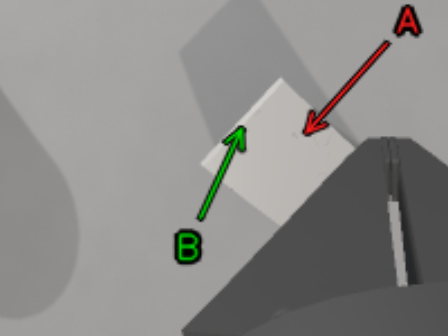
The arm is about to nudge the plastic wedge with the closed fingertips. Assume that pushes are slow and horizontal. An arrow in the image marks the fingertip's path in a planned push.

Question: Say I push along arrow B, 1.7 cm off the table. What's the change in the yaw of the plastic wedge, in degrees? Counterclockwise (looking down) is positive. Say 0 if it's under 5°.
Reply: -34

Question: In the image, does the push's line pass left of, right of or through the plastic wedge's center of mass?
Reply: Left of it

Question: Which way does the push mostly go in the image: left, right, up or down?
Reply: up
